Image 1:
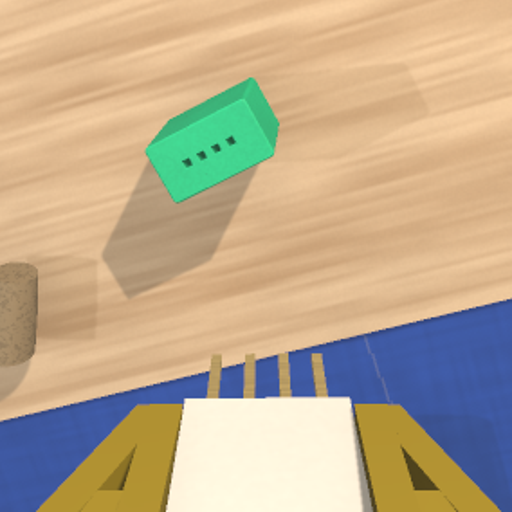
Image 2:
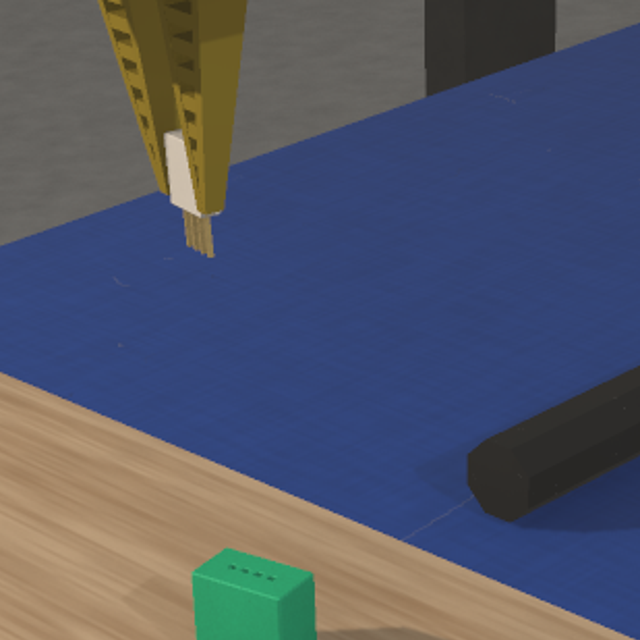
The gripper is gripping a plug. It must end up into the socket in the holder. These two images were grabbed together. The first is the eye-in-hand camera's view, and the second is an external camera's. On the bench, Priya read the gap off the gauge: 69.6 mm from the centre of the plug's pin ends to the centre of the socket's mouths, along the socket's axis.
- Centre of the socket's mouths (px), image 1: [208, 152]
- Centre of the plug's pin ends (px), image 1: [266, 358]
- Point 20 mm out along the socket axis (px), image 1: [192, 186]
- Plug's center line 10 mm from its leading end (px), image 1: [267, 424]
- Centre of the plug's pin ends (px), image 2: [200, 251]
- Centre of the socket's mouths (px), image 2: [252, 572]
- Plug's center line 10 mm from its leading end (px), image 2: [195, 205]
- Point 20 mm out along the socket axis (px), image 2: [247, 491]
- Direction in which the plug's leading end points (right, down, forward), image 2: [0.12, 0.89, 0.44]
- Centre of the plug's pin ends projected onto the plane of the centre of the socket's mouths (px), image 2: [219, 542]
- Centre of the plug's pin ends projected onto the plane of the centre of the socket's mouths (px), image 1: [288, 154]
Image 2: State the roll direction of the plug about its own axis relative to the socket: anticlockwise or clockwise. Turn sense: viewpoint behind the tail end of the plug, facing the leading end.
Clockwise
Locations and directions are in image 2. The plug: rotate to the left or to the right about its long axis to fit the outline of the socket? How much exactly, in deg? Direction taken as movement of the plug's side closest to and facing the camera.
28.3 degrees right
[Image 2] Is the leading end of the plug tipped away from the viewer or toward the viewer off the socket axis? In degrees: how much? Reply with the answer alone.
3.6 degrees toward
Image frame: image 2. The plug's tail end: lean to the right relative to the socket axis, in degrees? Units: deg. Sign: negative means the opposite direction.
-2.4
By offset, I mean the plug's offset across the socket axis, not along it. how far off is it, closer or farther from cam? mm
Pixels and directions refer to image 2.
farther, 15 mm
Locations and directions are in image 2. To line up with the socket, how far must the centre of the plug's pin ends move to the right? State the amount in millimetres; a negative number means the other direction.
7
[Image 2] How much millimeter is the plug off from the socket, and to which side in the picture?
7 mm to the left
